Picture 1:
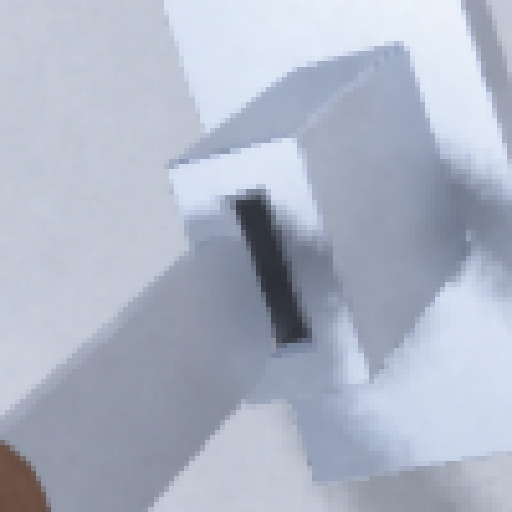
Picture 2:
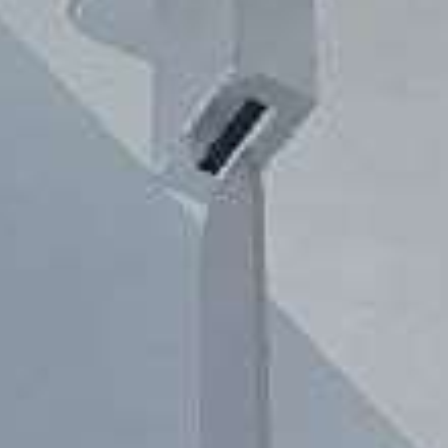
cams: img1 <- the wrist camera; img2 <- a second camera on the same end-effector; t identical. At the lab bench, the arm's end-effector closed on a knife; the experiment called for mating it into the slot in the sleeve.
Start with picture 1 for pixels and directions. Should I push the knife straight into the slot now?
Yes. It's lined up and straight, so guide it straight in.
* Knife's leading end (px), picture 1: [254, 285]
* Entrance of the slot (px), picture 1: [267, 273]
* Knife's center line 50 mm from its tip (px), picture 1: [76, 466]
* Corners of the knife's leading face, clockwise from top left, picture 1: [234, 239], [244, 237], [274, 331], [264, 333]
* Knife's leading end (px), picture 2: [230, 169]
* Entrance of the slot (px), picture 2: [232, 143]
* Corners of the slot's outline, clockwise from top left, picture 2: [249, 103], [268, 112], [216, 180], [197, 172]
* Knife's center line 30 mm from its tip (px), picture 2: [232, 344]
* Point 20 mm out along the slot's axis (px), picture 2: [234, 254]
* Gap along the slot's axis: 4.9 mm
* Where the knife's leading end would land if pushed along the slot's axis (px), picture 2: [230, 143]
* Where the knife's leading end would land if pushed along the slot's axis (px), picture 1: [269, 270]
